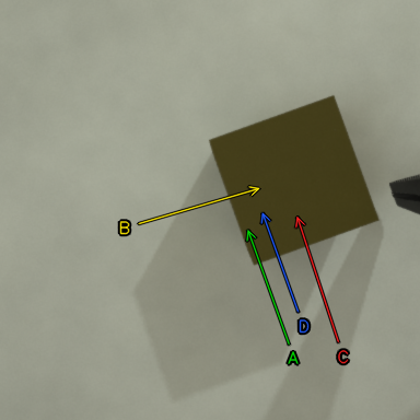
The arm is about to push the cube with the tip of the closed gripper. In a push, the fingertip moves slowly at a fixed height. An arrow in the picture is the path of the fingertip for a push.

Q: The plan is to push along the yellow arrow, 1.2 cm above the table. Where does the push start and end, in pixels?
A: From (138, 223) to (258, 188)

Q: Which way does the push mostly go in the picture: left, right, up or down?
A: right

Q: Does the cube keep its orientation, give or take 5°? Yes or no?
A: Yes
